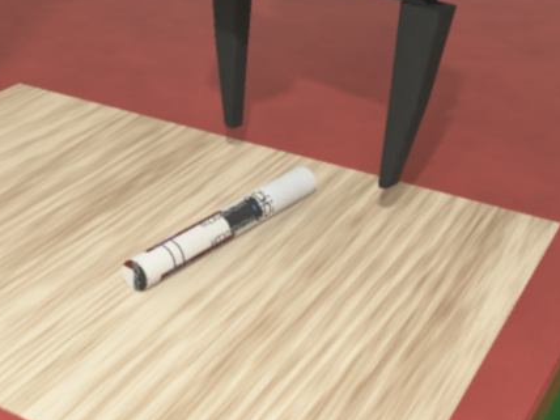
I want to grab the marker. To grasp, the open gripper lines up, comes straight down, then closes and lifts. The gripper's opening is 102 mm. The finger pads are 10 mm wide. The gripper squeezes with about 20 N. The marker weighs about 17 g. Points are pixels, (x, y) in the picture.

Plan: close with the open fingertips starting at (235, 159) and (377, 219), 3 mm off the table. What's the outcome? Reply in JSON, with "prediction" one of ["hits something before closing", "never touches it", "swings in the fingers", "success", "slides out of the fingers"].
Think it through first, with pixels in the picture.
Way in: clear.
The fingers overlap it by 13 mm from their tips.
Width at the pads: 16 mm
Once gripped, the pads press on it head-on.
Weight: about 17 g
Center of mass: (227, 223), 68 mm horizontally from the middle of where it's gripped
The pads can hold that.
Answer: {"prediction": "success"}
